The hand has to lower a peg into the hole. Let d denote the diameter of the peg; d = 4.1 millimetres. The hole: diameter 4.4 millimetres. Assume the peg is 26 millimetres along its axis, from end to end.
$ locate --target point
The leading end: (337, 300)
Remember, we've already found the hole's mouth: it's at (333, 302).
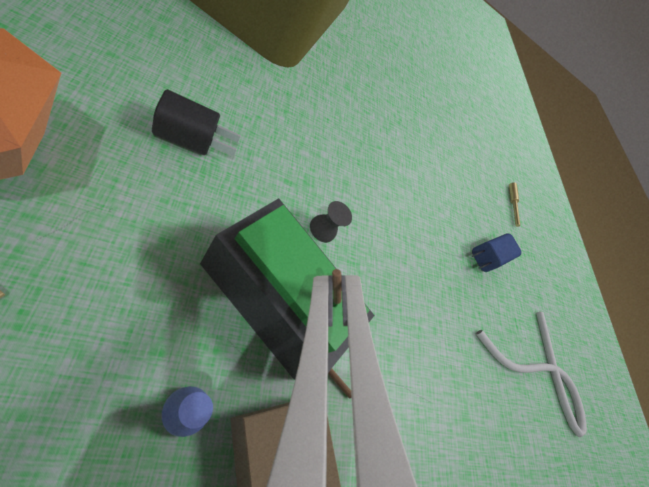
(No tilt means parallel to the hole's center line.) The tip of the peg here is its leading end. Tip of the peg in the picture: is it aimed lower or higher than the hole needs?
lower

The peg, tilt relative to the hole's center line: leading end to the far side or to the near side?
far side

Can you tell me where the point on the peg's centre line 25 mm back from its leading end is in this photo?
(336, 274)

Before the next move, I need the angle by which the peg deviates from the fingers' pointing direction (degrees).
68 degrees

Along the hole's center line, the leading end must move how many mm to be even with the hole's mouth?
3.5 mm

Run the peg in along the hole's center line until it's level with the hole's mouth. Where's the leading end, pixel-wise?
(333, 302)
